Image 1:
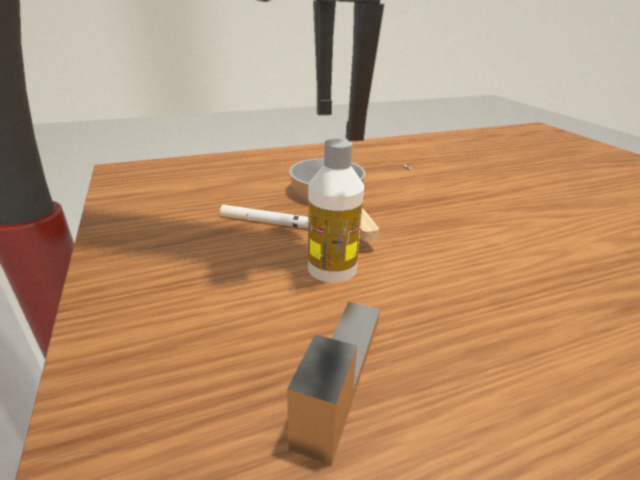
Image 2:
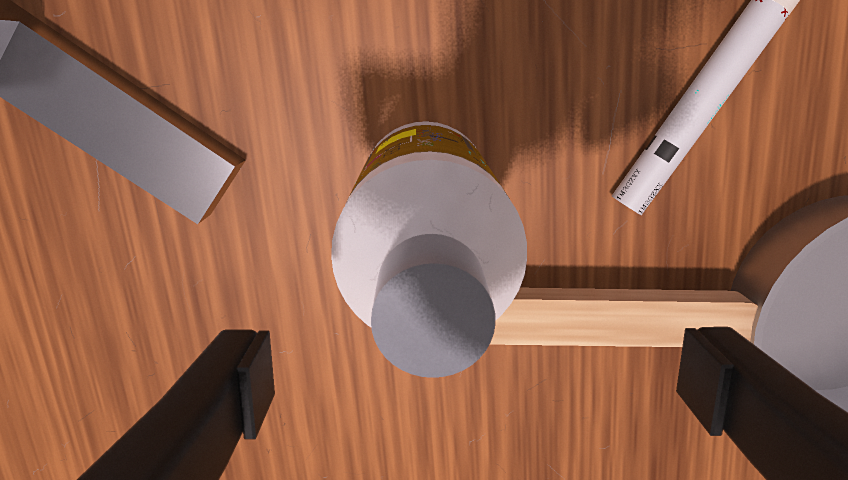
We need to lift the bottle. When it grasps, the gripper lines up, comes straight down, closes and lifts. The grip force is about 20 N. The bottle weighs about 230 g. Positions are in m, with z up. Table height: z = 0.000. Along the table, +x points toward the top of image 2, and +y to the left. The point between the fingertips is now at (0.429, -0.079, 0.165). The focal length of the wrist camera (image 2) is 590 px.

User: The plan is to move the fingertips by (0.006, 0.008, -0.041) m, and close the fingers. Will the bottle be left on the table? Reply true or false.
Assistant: false
